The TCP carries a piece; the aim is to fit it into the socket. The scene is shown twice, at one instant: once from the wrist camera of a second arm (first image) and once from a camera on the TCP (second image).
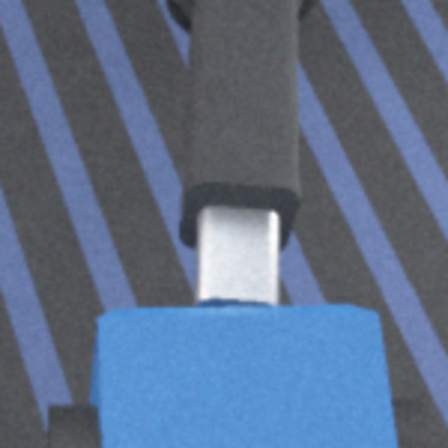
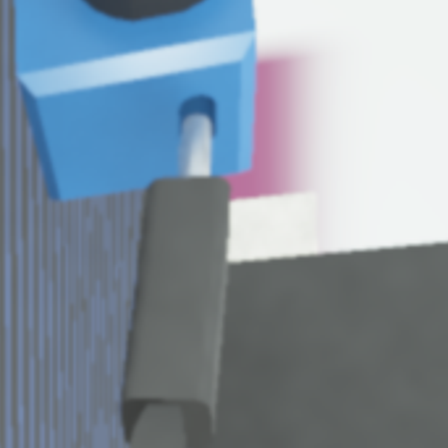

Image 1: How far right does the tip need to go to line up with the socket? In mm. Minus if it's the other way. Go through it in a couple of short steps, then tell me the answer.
Tip at (236, 310), socket at (237, 334)
Gap along the axis ≈ 2.2 mm
Pushed straight in, it lands at (238, 335)
Its miss has a component of 0.6 px right
Scale that way ≈ 13.39 px/mm
Offset = 0.6 / 13.39 = 0.0 mm
=> 0.0
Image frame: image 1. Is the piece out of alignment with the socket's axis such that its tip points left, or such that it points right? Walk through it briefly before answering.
Tip at (236, 310)
30 mm back along its center line: (241, 45)
If it were straight, that would be at (208, 4)
The difference has a component of 29.5 px right
At about 11.62 px/mm, that's 29.5 / 11.62 = 2.5 mm
Its back end leans asin(2.5 / 30) = 5° that way, so its tip points left
=> Left
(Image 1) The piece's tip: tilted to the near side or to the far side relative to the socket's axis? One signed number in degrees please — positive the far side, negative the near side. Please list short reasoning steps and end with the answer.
Tip at (236, 310)
30 mm back along its center line: (241, 45)
If it were straight, that would be at (208, 4)
The difference has a component of 40.9 px to the far side
At about 8.13 px/mm, that's 40.9 / 8.13 = 5.0 mm
Its back end leans asin(5.0 / 30) = 10° that way, so its tip points to the near side
=> -10
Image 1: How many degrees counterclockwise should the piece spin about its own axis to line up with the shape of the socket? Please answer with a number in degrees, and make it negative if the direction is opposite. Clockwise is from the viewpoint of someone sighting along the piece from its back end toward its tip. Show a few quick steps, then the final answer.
Across its tip, its midline runs from (194, 306) to (278, 313)
Matched to the socket, that would run from (194, 306) to (278, 313)
So it's rolled about 0°
=> 0
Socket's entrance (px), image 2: (197, 121)
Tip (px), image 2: (197, 138)
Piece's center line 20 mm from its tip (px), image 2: (179, 300)
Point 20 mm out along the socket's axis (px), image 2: (212, 292)
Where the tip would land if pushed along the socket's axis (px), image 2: (195, 120)
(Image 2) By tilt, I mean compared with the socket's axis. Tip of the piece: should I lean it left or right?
Left.
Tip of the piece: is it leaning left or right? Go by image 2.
Right.
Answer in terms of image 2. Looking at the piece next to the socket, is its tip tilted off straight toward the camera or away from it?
Its tip is tilted off away from the camera.
